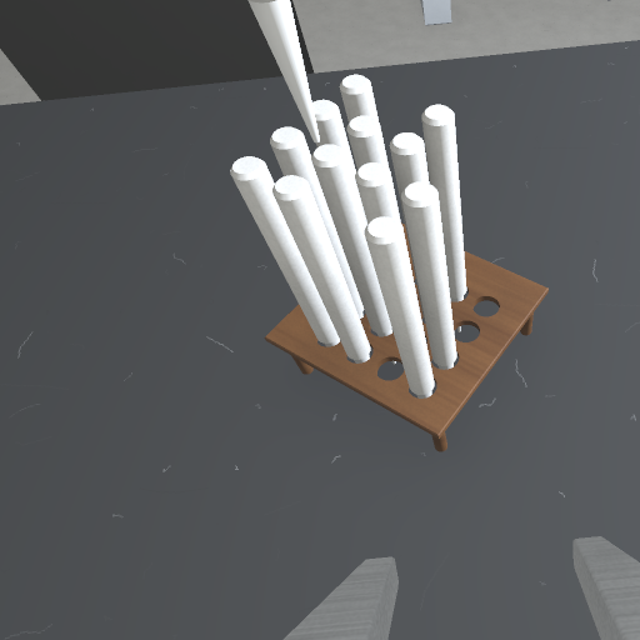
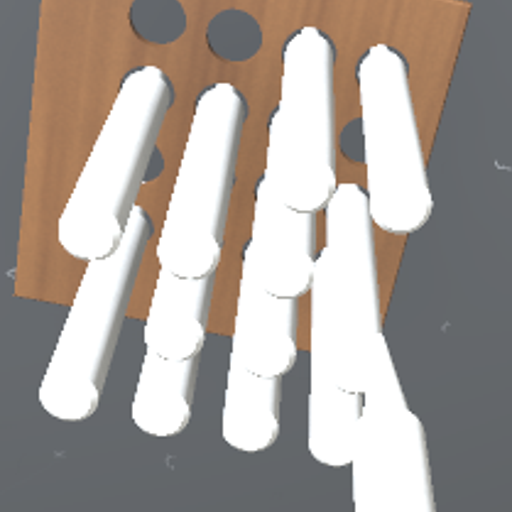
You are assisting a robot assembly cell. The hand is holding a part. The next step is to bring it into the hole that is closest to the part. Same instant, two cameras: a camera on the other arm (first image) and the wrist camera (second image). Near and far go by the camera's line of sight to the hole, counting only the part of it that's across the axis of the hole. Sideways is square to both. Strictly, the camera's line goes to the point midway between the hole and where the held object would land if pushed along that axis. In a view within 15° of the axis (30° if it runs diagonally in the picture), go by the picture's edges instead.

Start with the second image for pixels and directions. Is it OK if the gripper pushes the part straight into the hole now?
Yes. It's lined up and straight, so push it straight in.
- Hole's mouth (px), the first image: [390, 368]
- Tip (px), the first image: [316, 140]
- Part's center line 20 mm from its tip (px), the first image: [275, 17]
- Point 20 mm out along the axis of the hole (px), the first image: [377, 331]
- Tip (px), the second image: [379, 338]
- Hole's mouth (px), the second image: [365, 142]
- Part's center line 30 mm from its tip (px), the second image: [390, 466]
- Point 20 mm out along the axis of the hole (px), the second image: [368, 181]
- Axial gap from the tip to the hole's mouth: 78.8 mm
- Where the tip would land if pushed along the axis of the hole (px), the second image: [363, 138]
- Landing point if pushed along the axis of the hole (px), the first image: [392, 368]
